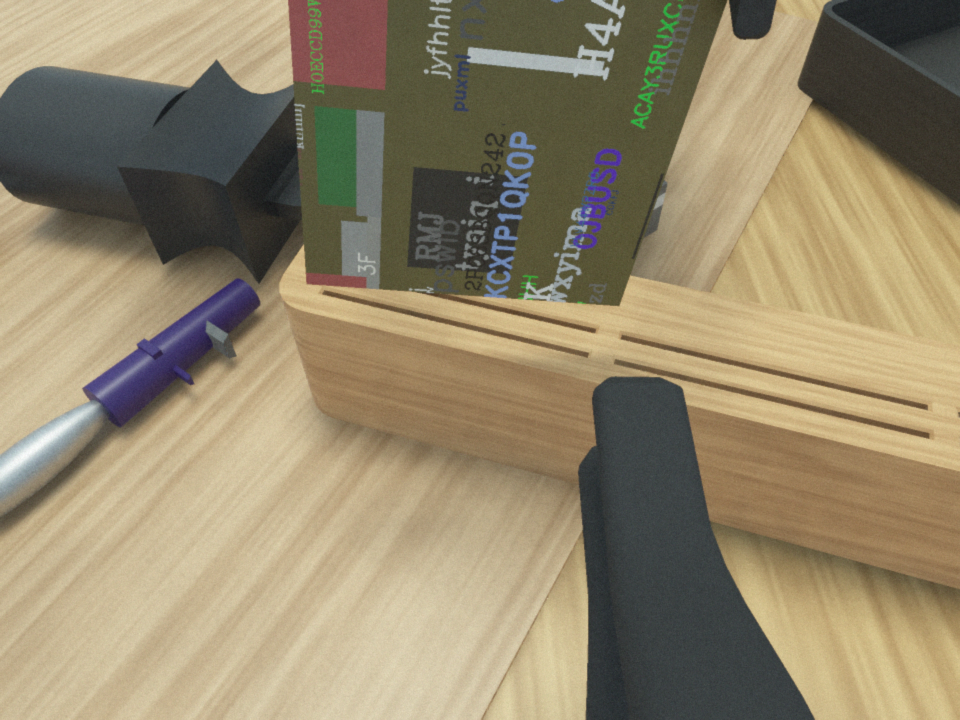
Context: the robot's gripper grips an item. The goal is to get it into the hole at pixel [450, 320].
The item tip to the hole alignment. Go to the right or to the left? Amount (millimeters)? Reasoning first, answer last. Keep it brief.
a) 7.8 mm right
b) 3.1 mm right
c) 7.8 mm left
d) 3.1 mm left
Bottom at (466, 294), hole at (450, 320)
Gap along the axis ≈ 14.5 mm
Pushed straight in, it lands at (468, 348)
Its miss has a component of 16.1 px to the right
Scale that way ≈ 5.26 px/mm
Offset = 16.1 / 5.26 = 3.1 mm
Answer: d

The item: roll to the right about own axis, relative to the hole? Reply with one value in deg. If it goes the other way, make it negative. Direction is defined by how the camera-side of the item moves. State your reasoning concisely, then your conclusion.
Across its bottom, its midline runs from (315, 283) to (611, 304)
Matched to the hole, that would run from (329, 252) to (609, 339)
So it's rolled about 19° to the right
Answer: 19

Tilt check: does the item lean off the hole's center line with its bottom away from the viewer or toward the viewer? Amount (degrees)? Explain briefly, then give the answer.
If it were straight, the item would be seen about 44° from end-on
It's seen about 48° from end-on
Its upper end leans 48 - 44 = 4° away from the viewer, so its bottom points toward the viewer
Answer: 4 degrees toward

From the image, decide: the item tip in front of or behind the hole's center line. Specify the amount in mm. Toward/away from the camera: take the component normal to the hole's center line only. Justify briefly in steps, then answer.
Bottom at (466, 294), hole at (450, 320)
Gap along the axis ≈ 14.5 mm
Pushed straight in, it lands at (468, 348)
Its miss has a component of 28.3 px toward the viewer
Scale that way ≈ 3.99 px/mm
Offset = 28.3 / 3.99 = 7.1 mm
Answer: 7.1 mm in front

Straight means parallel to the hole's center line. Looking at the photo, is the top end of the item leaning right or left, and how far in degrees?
Right, 8°

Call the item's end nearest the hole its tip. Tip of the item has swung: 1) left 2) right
1
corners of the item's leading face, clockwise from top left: (315, 282), (610, 303), (611, 306), (314, 285)
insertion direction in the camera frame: [0.01, 0.63, 0.78]
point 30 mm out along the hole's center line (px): (442, 197)
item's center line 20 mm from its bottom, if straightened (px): (462, 203)
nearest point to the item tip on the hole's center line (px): (447, 266)
